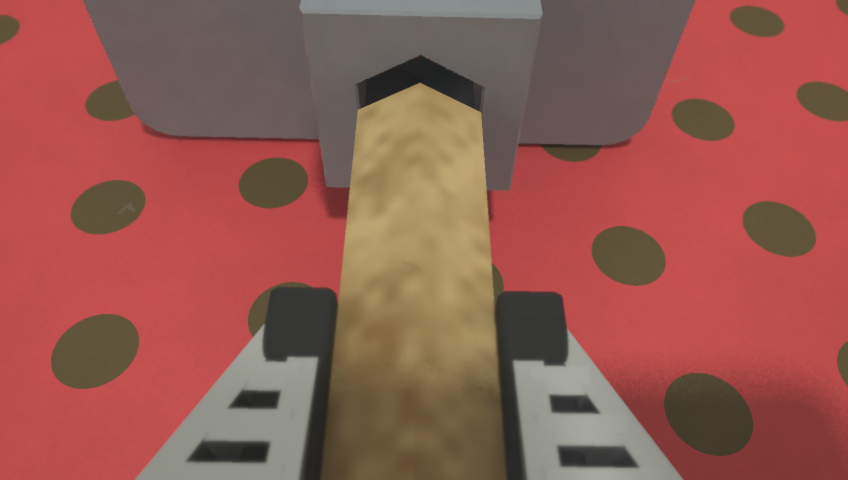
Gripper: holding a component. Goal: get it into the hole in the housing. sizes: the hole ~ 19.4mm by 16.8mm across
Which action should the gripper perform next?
It's lined up and straight, so push it straight in.
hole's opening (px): (419, 114)
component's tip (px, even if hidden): (419, 133)
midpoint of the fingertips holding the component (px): (416, 322)
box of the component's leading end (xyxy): [363, 87, 475, 174]
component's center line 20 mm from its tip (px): (417, 252)
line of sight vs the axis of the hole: 42°
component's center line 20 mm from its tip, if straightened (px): (416, 252)
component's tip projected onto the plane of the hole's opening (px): (419, 113)
